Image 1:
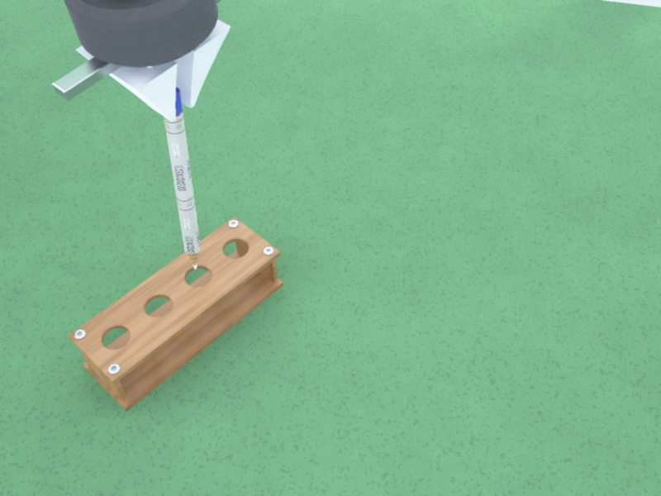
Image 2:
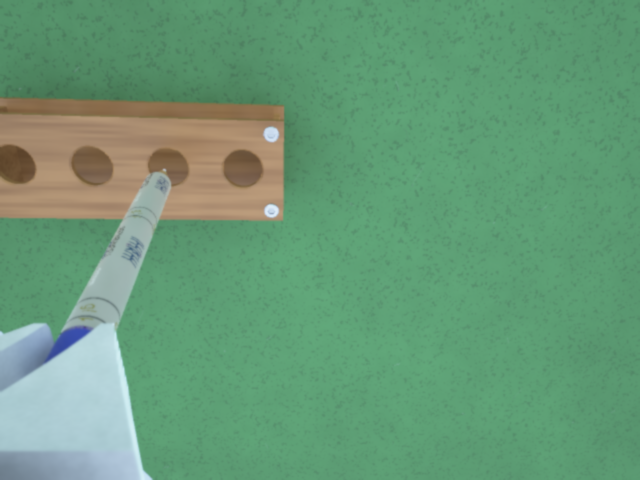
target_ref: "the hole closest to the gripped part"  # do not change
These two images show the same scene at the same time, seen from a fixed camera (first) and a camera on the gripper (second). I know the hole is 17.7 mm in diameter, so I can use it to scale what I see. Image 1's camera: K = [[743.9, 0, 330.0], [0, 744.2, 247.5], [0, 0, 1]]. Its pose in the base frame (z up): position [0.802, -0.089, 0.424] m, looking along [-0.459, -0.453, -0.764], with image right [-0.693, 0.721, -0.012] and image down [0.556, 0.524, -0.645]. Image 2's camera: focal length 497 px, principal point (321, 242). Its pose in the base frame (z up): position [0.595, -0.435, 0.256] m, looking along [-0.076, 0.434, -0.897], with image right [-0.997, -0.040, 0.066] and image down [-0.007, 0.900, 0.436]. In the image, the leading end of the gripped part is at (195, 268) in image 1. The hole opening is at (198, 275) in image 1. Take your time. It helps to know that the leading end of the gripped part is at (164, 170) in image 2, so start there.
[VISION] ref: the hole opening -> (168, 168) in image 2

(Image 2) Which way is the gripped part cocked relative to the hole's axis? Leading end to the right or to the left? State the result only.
Left
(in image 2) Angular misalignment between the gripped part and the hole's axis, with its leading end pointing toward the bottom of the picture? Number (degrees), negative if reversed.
1
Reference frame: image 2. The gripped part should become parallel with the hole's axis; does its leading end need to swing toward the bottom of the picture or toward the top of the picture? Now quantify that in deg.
Up, 1°
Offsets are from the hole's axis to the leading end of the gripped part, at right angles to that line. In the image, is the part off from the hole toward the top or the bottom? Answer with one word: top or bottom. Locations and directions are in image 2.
top
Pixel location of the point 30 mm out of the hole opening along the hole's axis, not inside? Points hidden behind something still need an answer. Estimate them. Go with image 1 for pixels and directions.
(191, 246)
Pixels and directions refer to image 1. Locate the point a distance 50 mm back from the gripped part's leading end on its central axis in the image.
(187, 213)
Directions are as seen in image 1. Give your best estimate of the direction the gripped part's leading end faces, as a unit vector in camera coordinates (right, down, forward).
[-0.03, 0.69, 0.72]
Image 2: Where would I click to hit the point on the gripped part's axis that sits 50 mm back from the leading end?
(144, 213)
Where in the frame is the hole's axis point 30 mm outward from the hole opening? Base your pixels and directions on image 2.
(151, 191)
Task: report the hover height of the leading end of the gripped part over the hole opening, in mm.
6 mm
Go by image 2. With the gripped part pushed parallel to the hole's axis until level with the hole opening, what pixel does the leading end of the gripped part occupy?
(167, 165)
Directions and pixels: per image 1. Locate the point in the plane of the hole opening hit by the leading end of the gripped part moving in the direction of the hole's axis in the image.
(196, 274)
